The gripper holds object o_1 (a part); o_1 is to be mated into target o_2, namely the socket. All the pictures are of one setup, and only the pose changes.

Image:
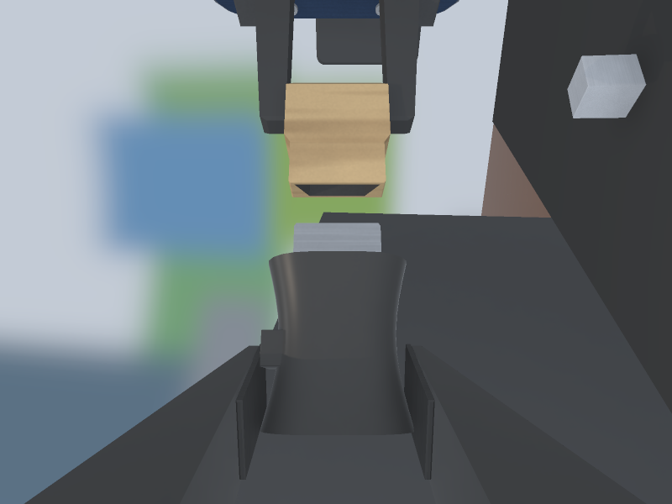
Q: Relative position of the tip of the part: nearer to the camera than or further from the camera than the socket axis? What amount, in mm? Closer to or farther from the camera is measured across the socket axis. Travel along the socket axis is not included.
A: 0.0 mm
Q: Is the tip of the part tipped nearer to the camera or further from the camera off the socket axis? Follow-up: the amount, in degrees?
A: 0°
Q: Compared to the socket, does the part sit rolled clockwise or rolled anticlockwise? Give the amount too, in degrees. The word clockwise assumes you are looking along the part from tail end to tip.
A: 0°
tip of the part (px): (337, 227)
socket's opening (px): (337, 190)
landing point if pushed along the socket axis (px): (337, 190)
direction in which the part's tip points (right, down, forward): [0.00, -0.95, 0.31]

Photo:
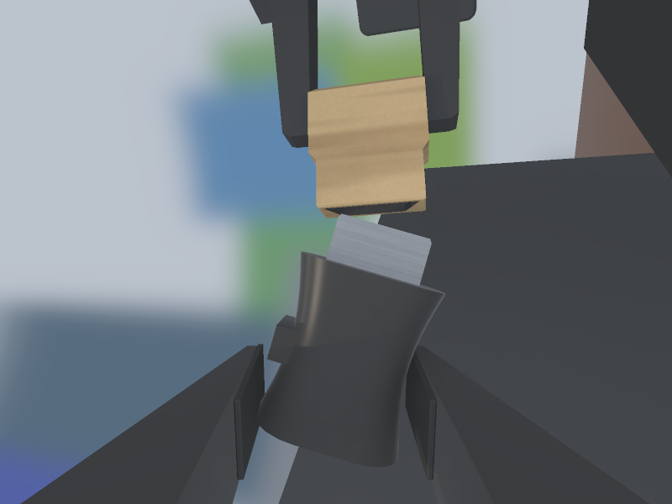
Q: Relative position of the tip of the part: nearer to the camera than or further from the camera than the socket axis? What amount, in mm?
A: 1.1 mm nearer
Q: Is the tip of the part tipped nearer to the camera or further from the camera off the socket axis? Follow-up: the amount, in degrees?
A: 11° nearer
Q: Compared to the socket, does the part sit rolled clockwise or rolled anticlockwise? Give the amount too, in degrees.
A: 11° clockwise
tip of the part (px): (384, 227)
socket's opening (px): (372, 209)
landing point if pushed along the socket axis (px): (383, 207)
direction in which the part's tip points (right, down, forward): [0.28, -0.96, -0.01]

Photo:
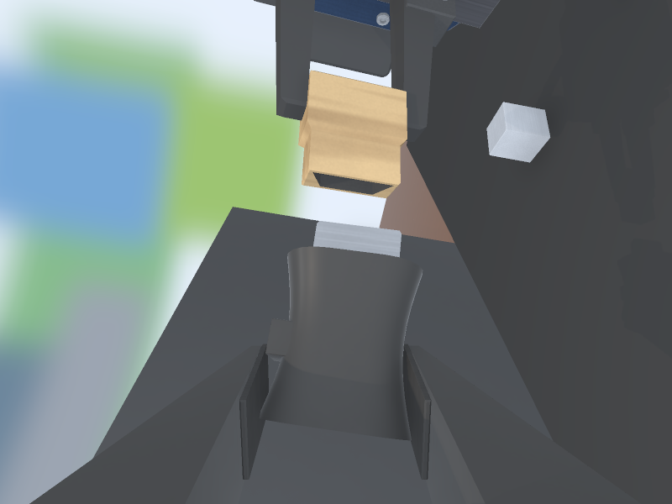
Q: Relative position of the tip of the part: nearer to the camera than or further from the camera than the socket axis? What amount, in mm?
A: 1.4 mm further
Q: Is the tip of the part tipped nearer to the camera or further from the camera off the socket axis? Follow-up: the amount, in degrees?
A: 2° further
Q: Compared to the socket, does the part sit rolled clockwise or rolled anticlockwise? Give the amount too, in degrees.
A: 15° anticlockwise
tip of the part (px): (358, 230)
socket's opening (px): (350, 185)
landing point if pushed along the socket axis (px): (359, 187)
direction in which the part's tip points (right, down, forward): [0.13, -0.93, 0.35]

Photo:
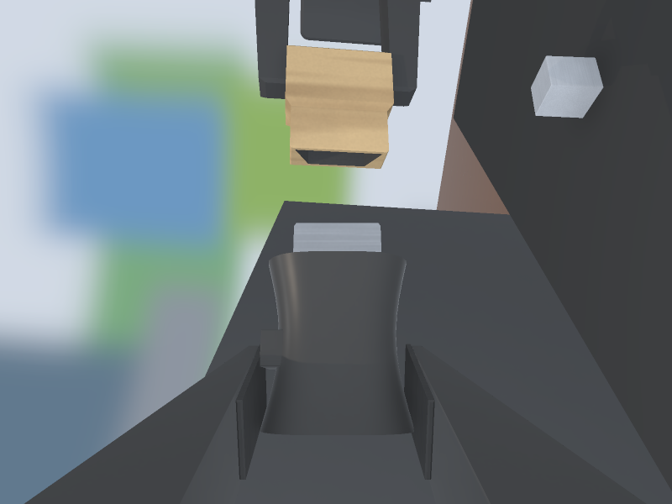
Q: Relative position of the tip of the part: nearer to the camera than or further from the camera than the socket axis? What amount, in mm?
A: 4.7 mm further
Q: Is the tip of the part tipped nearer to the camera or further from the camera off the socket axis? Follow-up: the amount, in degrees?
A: 1° further
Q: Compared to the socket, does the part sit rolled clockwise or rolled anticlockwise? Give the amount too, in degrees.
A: 6° anticlockwise
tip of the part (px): (337, 227)
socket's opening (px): (337, 158)
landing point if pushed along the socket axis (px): (336, 167)
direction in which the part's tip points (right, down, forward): [0.00, -0.95, 0.31]

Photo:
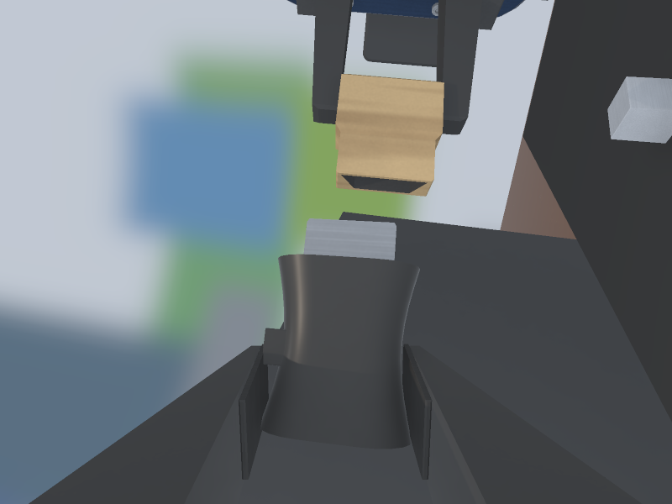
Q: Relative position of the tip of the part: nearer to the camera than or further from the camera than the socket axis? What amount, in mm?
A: 3.5 mm nearer
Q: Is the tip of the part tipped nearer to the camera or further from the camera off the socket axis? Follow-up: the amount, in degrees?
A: 7° nearer
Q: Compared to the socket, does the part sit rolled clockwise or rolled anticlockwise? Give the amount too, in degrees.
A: 7° anticlockwise
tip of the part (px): (352, 223)
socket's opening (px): (382, 184)
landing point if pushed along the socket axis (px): (357, 176)
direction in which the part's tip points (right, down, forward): [0.09, -0.98, 0.19]

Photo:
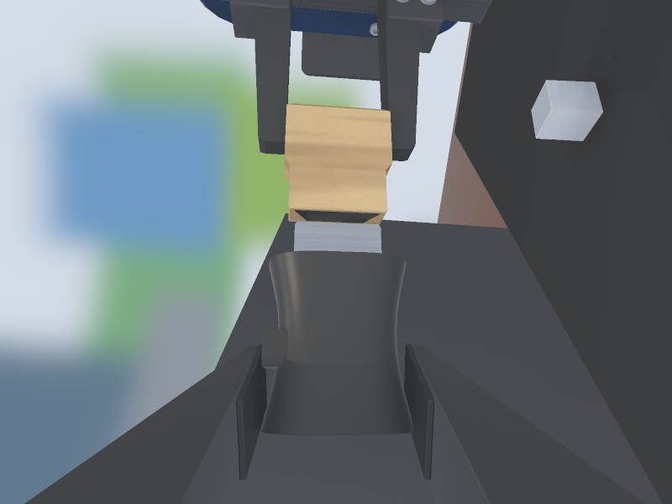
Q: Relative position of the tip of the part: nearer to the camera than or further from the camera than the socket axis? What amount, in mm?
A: 0.0 mm
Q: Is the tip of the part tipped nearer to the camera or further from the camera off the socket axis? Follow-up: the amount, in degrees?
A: 0°
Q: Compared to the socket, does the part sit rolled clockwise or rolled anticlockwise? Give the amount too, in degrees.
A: 0°
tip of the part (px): (336, 227)
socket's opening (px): (336, 217)
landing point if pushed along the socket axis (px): (336, 217)
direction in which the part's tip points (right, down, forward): [0.00, -0.95, 0.31]

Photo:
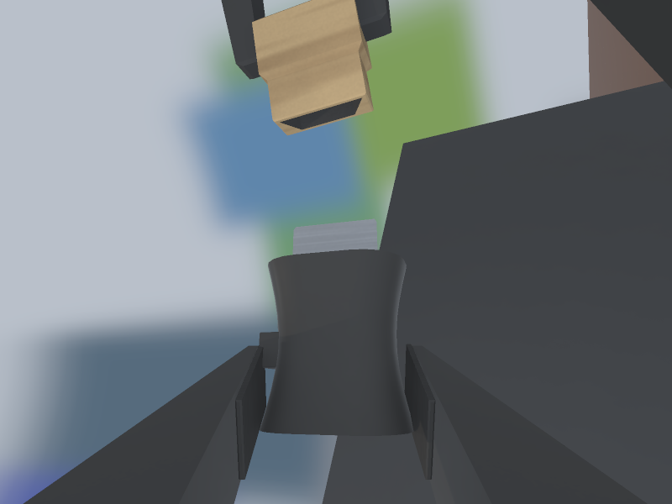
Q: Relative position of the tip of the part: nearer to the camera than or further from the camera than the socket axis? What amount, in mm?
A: 4.8 mm further
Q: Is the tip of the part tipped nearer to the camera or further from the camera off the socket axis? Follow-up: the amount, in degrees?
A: 7° further
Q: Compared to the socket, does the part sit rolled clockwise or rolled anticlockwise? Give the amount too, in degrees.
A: 1° clockwise
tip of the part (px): (337, 227)
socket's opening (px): (324, 116)
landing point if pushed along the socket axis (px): (321, 125)
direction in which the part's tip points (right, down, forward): [0.00, -0.95, 0.31]

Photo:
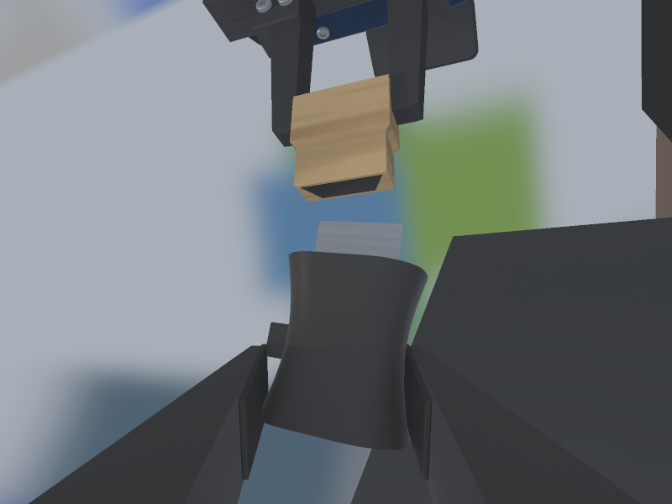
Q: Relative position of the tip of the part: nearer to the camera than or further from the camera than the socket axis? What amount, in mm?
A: 0.7 mm nearer
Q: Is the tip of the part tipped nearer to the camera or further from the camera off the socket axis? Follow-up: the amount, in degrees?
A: 8° nearer
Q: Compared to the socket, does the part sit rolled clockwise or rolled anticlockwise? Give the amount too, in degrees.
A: 0°
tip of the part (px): (364, 226)
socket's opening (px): (344, 188)
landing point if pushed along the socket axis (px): (364, 186)
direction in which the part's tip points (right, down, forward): [0.16, -0.96, 0.24]
